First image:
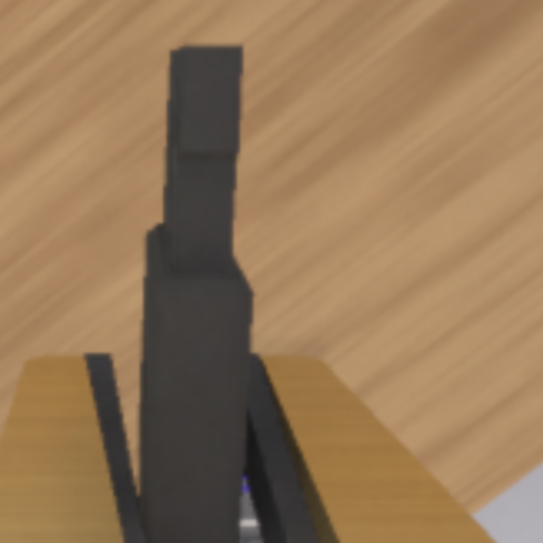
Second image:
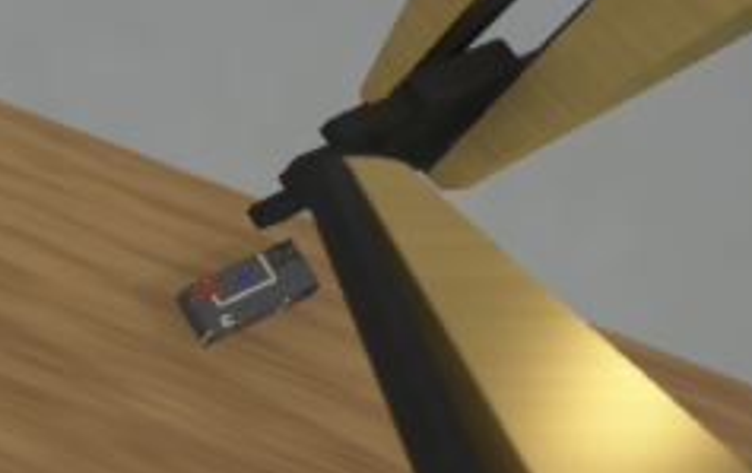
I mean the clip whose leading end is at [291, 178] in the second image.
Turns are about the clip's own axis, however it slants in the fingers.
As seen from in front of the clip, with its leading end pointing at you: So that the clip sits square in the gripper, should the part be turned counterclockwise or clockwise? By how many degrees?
Counterclockwise, 9°
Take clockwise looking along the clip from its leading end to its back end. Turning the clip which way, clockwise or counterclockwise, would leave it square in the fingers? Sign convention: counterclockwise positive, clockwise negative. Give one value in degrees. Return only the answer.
9
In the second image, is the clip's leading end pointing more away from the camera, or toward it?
Toward
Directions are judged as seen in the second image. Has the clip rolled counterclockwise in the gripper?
No
